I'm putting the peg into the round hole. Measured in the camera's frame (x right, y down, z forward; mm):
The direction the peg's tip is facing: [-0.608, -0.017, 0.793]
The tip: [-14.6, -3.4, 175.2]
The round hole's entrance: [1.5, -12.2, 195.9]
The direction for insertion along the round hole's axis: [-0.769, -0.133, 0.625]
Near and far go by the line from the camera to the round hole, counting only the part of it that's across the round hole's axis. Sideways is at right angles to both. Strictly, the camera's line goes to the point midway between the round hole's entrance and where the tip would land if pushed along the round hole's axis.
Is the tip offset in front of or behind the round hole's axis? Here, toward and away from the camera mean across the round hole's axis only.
in front
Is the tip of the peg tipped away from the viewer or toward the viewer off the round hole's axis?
away
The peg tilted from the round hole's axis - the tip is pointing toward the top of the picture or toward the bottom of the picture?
down
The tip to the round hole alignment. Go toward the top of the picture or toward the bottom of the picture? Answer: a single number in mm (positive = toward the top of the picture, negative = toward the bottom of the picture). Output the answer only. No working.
10.3
